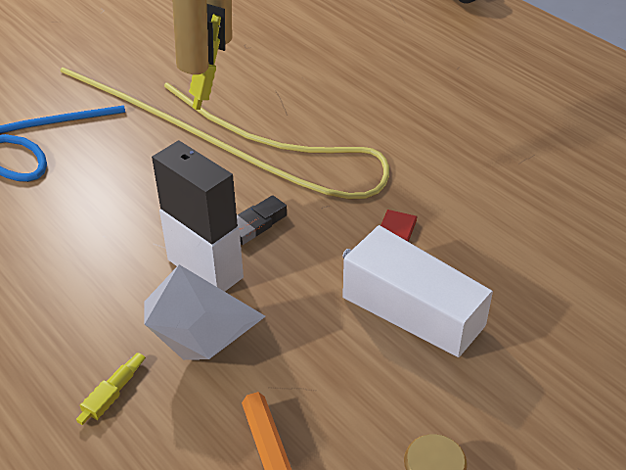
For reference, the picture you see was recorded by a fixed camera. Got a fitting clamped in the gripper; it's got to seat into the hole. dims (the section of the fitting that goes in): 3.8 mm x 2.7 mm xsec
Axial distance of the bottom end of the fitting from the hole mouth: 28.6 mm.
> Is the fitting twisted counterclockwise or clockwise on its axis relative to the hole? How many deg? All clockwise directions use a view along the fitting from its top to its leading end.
Unclear from this view: somewhere between 16° clockwise and 31° counterclockwise. I'd look again from closer, or from another side.

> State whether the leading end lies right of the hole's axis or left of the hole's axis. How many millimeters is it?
right, 8.2 mm

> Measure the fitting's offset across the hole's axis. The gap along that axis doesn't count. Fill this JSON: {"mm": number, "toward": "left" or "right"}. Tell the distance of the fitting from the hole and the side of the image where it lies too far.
{"mm": 8.2, "toward": "right"}

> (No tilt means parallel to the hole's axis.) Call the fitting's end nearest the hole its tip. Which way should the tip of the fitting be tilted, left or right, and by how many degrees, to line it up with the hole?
Right, 19 degrees

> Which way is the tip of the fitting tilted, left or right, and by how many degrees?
Left, 19 degrees

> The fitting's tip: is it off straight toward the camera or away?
Toward, by 14°.

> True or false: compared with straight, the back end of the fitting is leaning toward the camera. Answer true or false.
false
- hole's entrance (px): [184, 156]
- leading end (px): [196, 108]
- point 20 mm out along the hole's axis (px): [180, 124]
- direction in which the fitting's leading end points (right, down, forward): [-0.27, 0.86, 0.44]
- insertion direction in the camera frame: [0.01, 0.72, 0.70]
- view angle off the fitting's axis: 70°
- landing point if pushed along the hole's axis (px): [201, 155]
